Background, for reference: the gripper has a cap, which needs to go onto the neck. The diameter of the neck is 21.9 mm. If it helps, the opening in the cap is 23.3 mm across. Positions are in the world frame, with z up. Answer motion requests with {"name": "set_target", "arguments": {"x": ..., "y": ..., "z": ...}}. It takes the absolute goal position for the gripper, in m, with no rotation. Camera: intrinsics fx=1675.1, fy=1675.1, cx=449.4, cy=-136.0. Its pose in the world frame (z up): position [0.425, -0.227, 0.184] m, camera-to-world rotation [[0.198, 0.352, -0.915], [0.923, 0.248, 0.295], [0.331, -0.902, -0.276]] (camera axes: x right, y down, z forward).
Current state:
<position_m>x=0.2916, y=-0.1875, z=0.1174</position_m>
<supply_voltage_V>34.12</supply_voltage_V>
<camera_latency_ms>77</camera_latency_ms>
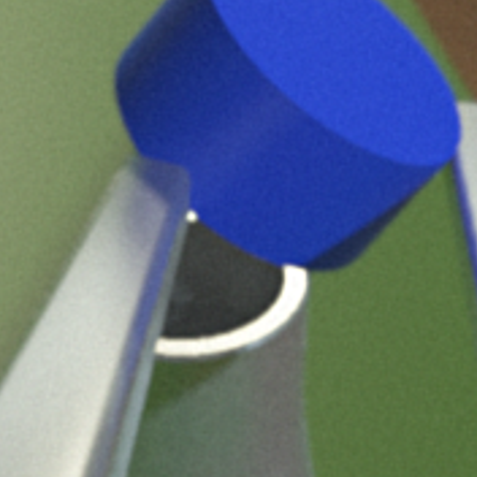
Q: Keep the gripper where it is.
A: {"name": "set_target", "arguments": {"x": 0.2916, "y": -0.1875, "z": 0.1174}}
